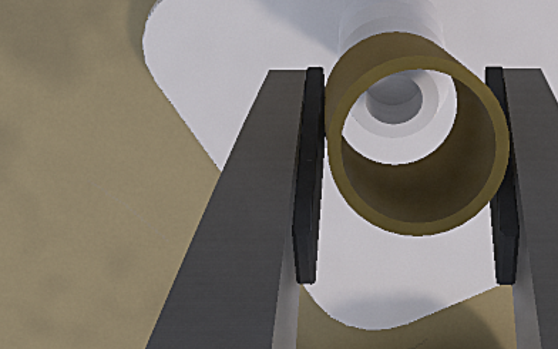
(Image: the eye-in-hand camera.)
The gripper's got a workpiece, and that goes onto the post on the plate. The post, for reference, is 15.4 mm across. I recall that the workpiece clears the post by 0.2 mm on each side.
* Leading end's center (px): (395,103)
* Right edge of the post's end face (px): (438,97)
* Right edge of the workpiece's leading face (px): (467,99)
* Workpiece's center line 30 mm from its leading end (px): (417,144)
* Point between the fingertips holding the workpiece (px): (404,91)
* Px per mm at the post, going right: 7.5
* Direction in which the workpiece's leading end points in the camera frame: [-0.03, -0.09, 1.00]
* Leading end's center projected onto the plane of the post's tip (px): (394,83)
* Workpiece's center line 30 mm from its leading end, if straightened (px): (402,248)

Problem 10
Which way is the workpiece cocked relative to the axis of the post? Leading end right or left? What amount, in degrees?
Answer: Left, 3.8 degrees

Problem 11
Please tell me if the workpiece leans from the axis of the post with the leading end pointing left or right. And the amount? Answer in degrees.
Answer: Left, 3.8 degrees

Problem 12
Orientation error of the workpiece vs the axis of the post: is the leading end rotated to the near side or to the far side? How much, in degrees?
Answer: Far side, 22.5 degrees

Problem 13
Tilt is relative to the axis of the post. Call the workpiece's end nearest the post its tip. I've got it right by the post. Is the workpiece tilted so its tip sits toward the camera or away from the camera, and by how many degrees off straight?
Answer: Tip away from the camera, 22.5°

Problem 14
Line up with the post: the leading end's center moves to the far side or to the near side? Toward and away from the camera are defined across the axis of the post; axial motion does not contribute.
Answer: Far side
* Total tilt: 22.8 degrees
